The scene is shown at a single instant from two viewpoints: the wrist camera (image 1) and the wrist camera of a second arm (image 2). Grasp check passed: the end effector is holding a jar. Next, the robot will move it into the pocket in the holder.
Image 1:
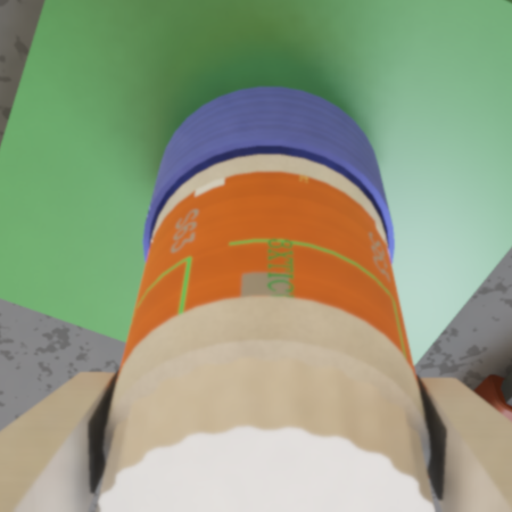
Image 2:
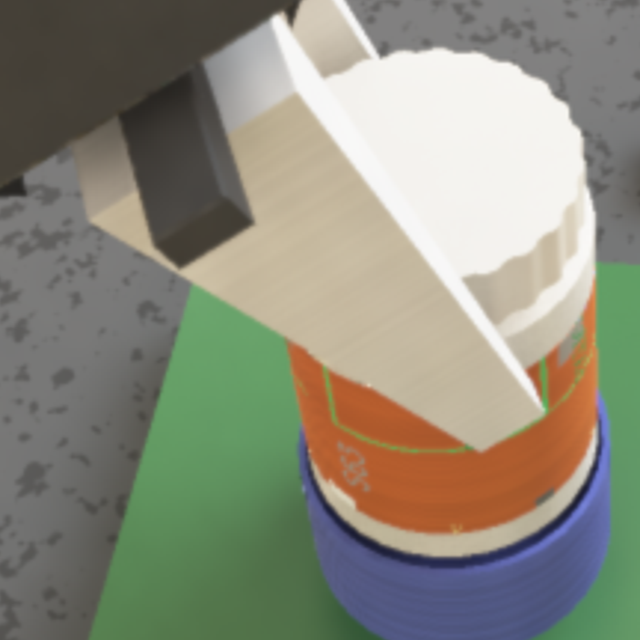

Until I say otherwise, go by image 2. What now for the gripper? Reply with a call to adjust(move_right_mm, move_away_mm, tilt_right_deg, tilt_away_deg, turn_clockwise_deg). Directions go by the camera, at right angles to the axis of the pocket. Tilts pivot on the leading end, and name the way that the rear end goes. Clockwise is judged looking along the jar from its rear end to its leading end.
adjust(0.0, -0.1, 0, 0, 0)
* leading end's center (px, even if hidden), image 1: (268, 253)
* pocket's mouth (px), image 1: (268, 252)
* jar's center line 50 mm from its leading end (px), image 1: (266, 435)
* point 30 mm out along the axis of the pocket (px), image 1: (267, 348)
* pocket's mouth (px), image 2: (453, 436)
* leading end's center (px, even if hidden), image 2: (453, 435)
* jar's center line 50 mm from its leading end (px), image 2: (432, 245)
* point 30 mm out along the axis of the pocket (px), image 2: (441, 327)
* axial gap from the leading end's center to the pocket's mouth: 0.2 mm
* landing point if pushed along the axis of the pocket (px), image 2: (453, 436)
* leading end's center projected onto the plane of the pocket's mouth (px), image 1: (268, 252)
